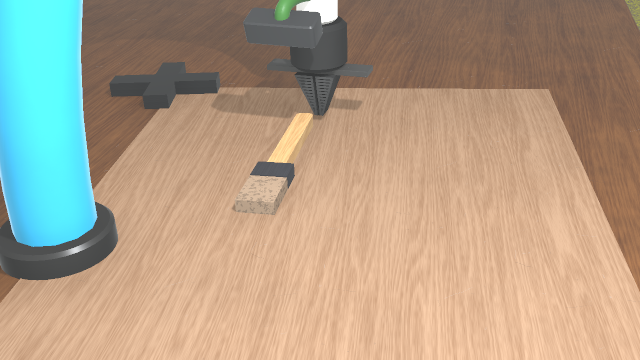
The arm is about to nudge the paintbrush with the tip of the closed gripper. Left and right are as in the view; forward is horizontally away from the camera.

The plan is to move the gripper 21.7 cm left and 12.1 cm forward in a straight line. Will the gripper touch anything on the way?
Yes
